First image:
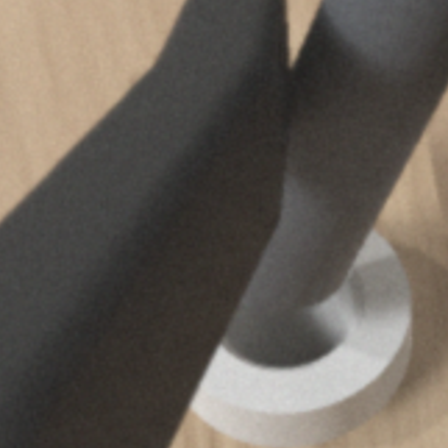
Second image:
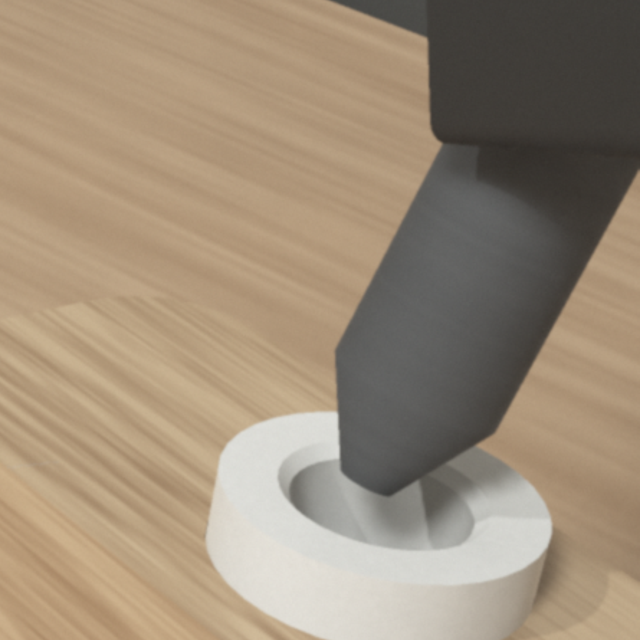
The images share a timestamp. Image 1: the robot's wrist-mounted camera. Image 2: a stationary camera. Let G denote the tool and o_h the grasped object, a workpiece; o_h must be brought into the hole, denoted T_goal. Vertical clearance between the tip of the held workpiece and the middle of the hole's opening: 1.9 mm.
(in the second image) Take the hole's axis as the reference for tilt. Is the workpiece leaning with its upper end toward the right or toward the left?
Its upper end is leaning toward the right.

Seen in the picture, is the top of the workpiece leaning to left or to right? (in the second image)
right

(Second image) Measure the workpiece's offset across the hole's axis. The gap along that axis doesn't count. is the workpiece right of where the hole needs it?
no

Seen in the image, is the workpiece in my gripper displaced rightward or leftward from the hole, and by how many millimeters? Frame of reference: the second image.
Leftward, 1.6 mm

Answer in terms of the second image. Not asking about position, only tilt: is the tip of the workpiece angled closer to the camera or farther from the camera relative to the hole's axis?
closer

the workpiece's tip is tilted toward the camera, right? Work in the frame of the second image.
yes

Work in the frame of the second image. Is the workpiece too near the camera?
Yes
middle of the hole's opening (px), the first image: (286, 302)
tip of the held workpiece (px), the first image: (261, 296)
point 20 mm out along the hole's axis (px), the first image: (273, 181)
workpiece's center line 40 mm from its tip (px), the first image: (382, 47)
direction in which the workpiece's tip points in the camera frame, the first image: [-0.30, 0.74, 0.61]
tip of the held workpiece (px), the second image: (366, 481)
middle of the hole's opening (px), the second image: (383, 493)
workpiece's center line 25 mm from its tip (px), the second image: (515, 203)
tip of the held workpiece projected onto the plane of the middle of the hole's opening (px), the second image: (361, 501)
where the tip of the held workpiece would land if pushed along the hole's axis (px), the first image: (262, 306)

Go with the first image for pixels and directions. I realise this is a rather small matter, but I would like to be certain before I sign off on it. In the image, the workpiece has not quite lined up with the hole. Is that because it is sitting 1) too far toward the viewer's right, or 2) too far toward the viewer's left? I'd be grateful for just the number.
2

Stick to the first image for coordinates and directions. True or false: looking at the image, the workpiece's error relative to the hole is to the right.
False
